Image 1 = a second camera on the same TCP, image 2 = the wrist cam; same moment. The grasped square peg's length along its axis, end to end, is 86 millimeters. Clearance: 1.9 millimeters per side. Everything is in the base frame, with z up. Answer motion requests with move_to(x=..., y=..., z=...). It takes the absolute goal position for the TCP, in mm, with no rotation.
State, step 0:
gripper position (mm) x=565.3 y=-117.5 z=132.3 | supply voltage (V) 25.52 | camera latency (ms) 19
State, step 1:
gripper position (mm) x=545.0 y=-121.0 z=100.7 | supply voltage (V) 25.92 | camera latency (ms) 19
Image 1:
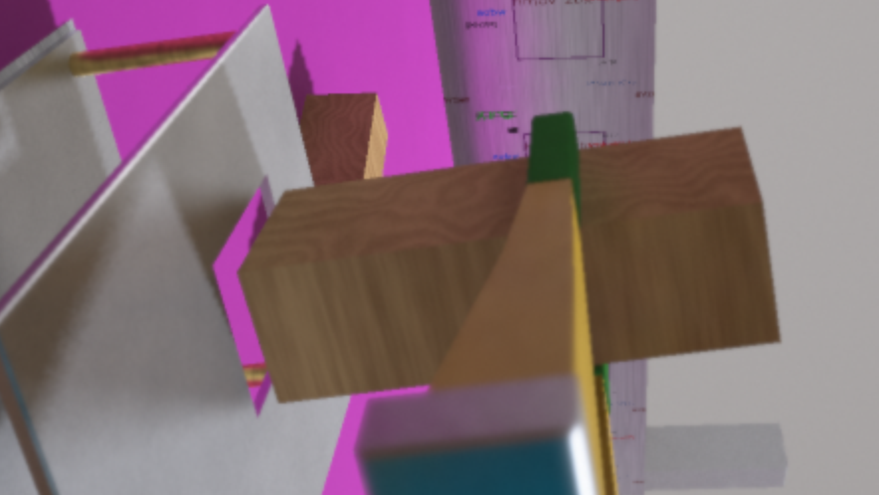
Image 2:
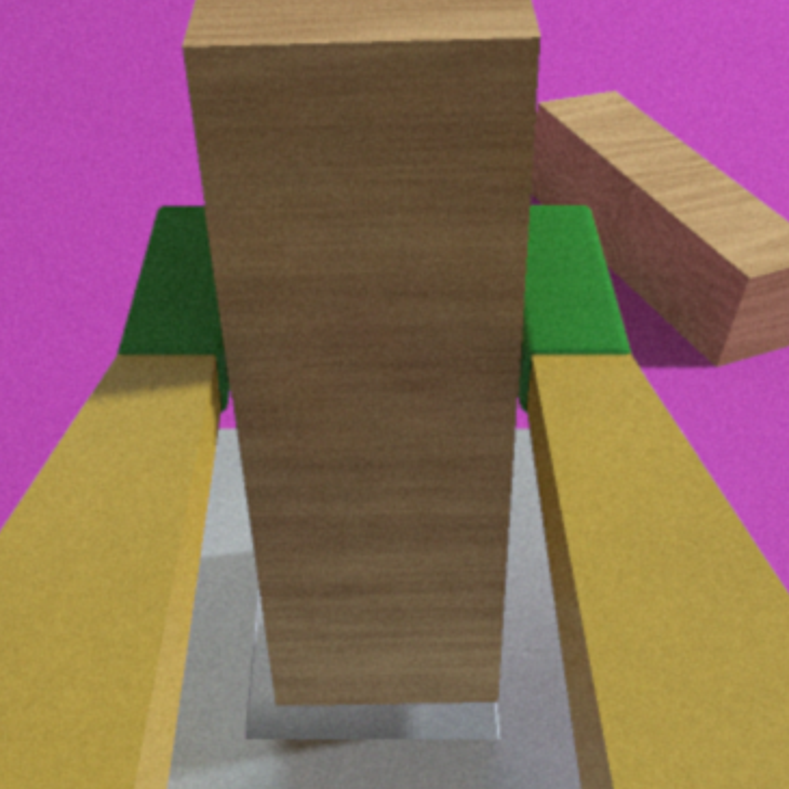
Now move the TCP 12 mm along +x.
move_to(x=557.0, y=-121.0, z=100.7)
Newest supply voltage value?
25.92 V
